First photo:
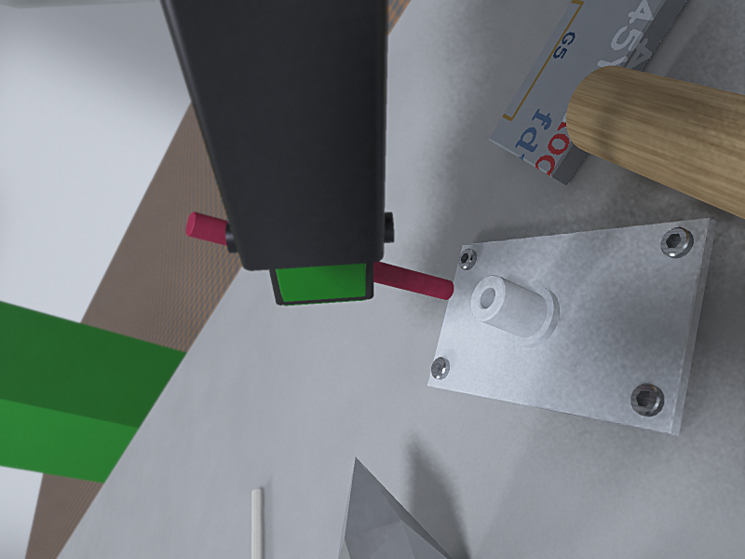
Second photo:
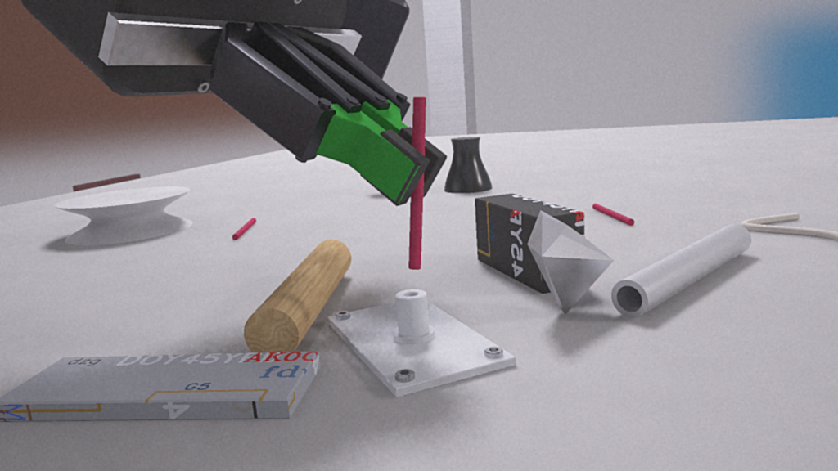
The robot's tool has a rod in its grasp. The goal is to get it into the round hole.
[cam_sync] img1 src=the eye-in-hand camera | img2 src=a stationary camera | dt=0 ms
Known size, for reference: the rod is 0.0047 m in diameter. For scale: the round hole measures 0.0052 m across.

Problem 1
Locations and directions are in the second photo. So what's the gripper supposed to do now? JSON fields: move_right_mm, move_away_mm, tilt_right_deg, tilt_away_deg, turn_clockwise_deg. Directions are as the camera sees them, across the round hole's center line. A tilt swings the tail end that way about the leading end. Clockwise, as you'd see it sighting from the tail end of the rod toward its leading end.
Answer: {"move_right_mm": -2.1, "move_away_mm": 1.3, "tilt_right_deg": -6, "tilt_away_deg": -3, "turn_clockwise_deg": 0}
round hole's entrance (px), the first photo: [486, 297]
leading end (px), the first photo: [448, 290]
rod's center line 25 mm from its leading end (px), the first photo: [358, 267]
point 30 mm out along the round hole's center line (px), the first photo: [385, 255]
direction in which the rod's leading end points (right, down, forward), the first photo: [0.83, 0.20, 0.51]
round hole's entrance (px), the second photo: [410, 293]
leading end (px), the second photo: [414, 268]
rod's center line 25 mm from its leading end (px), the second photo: [416, 201]
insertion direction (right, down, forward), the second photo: [0.07, 0.97, 0.22]
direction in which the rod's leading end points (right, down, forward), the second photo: [-0.03, 0.99, 0.16]
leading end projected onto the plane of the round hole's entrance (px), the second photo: [416, 294]
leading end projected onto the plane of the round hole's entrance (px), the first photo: [479, 303]
